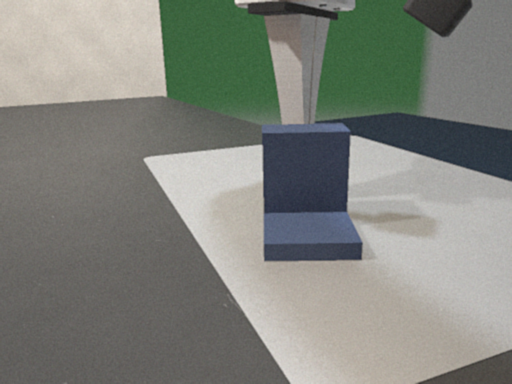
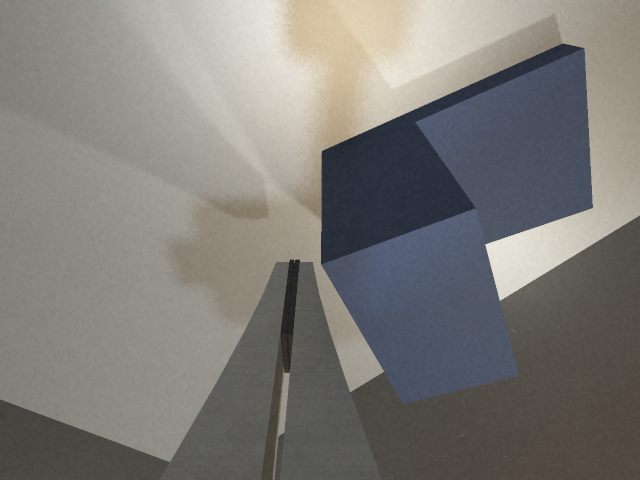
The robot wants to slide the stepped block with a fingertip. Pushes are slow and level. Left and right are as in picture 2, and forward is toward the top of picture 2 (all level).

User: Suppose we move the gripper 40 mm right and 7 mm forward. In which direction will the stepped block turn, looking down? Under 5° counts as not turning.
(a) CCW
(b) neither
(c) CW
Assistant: a
